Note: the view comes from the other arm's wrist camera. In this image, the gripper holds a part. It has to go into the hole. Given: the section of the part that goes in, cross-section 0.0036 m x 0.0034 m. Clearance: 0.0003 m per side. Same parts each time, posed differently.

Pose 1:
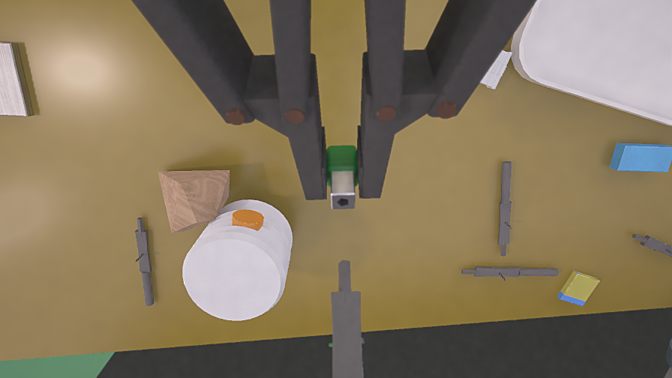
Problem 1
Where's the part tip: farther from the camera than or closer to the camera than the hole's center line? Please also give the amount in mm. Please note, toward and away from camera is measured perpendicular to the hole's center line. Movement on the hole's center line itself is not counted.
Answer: 0.0 mm
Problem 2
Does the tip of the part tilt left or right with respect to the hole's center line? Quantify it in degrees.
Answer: 0°

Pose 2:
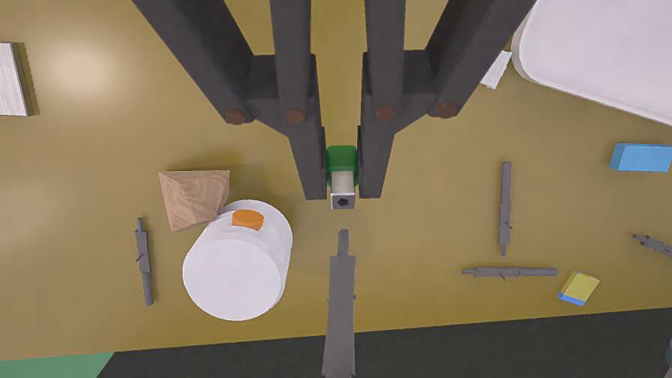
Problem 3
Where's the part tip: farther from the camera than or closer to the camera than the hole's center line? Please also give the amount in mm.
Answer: Farther, 3.8 mm
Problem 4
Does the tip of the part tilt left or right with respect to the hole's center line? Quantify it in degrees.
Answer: Right, 3°
